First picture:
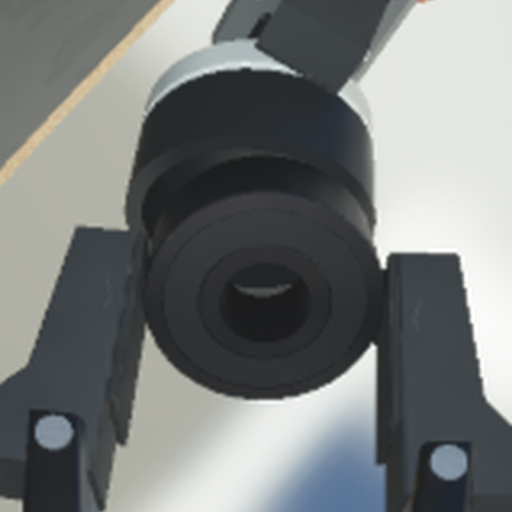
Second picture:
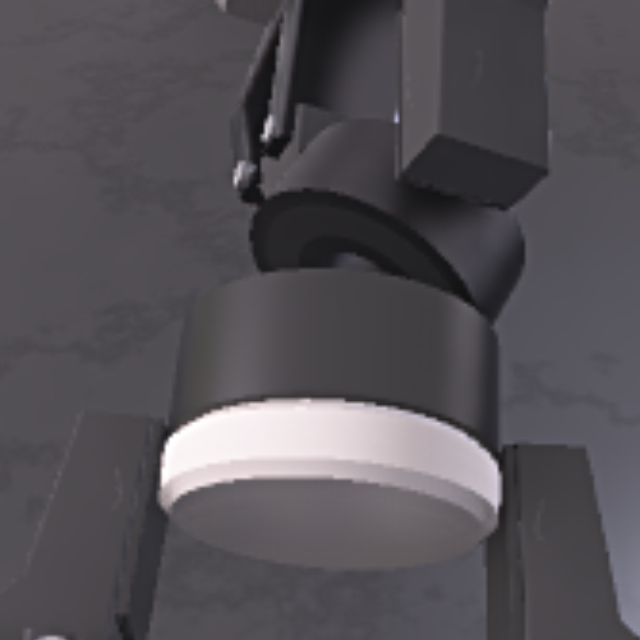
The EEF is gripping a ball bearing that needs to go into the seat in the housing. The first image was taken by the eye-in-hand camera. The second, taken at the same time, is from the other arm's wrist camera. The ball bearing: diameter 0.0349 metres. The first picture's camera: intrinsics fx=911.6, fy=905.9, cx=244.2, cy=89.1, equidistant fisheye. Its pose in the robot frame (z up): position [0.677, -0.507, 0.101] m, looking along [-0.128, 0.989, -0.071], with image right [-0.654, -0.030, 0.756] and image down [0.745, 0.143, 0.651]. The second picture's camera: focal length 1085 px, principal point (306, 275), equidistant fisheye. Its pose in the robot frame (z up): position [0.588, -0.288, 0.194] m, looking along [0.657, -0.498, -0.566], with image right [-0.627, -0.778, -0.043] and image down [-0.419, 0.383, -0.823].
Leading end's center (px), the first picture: (262, 259)
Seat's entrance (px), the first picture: (249, 224)
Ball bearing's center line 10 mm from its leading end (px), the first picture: (264, 288)
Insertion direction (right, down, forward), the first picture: [0.08, -0.66, 0.74]
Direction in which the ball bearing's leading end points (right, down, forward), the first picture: [-0.01, -0.27, 0.96]
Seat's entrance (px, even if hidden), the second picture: (340, 348)
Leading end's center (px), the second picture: (361, 289)
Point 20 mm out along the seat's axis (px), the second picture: (349, 220)
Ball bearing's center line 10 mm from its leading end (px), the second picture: (396, 239)
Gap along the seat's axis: 8.0 mm
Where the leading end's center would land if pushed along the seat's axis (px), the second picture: (358, 343)
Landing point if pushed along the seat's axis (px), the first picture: (265, 220)
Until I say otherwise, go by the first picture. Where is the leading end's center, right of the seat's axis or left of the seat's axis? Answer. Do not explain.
Right
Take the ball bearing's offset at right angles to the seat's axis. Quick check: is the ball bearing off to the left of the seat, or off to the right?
It's off to the right.
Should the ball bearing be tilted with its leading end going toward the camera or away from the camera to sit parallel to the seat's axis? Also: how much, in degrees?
Toward, 26°
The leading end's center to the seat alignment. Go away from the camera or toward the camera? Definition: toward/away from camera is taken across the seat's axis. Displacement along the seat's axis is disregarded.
Away
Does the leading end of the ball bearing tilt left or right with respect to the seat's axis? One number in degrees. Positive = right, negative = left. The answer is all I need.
-3
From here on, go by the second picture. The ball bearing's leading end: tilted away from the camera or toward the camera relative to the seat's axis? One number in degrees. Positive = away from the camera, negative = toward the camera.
-7
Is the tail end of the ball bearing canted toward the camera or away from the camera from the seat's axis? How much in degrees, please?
Away, 7°
